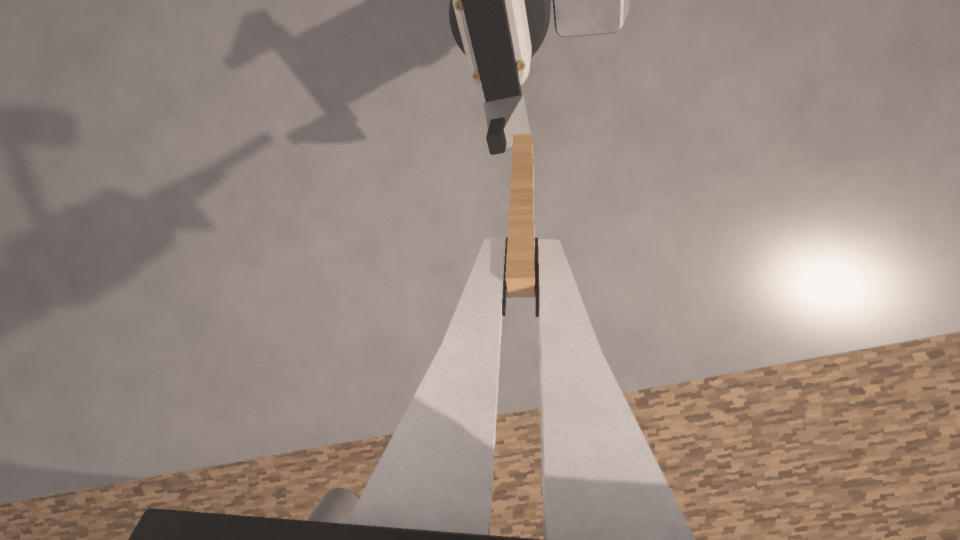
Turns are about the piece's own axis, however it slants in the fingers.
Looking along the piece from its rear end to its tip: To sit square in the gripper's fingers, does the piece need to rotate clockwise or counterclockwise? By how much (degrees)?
4° clockwise

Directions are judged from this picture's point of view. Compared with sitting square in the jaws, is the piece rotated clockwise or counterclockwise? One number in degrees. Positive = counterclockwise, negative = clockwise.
4

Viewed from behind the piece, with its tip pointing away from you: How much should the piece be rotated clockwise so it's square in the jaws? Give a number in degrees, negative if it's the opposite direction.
4
